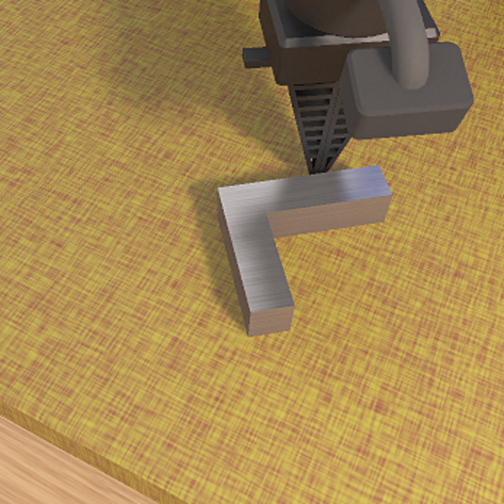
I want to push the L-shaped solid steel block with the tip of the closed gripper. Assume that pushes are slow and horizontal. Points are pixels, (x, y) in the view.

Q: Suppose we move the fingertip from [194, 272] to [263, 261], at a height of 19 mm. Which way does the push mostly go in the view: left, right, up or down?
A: right

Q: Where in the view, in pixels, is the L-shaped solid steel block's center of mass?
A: [285, 230]

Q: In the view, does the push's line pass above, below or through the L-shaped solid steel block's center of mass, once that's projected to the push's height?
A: Below it

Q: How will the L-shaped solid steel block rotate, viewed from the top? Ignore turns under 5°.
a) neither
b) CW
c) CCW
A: c
